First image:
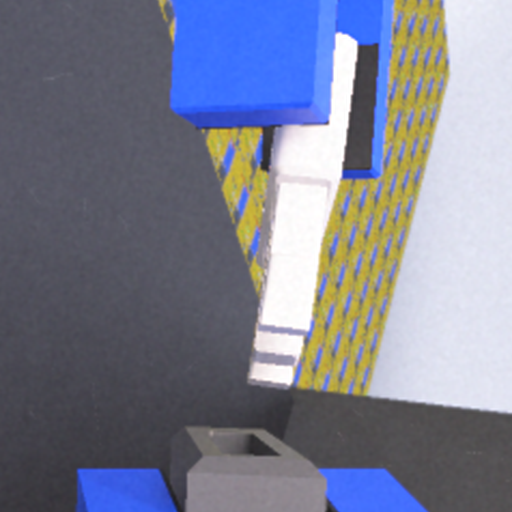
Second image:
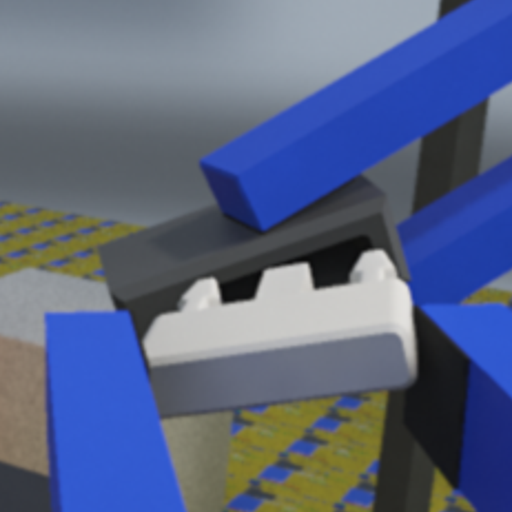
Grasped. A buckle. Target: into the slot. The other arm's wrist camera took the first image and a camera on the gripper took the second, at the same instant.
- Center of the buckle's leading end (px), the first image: (275, 359)
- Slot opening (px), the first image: (239, 442)
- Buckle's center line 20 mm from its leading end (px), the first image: (291, 239)
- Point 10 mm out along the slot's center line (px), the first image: (242, 379)
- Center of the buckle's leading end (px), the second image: (290, 284)
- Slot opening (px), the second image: (276, 285)
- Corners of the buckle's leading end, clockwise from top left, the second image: (195, 281), (383, 249), (391, 287), (203, 316)
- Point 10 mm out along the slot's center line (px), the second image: (289, 303)
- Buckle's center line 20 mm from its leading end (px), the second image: (280, 320)
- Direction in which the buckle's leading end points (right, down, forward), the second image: [0.30, -0.26, 0.92]
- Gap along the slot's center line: 13 mm
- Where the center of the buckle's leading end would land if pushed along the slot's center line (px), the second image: (274, 261)
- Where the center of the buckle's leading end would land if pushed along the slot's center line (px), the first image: (271, 444)
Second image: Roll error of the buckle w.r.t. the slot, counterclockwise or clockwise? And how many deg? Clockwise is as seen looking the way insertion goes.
5° clockwise
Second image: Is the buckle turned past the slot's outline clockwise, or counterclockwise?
clockwise
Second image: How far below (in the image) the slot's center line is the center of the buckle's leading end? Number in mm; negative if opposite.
-5
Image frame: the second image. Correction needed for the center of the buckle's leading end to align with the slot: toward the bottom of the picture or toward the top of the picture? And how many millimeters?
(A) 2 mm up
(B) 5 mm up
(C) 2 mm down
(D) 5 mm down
D
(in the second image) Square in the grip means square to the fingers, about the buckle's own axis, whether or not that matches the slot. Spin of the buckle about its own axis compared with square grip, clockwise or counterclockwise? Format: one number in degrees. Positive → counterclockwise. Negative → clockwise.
14
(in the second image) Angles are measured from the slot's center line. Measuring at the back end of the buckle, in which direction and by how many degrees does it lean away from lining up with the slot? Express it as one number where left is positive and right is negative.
+18°
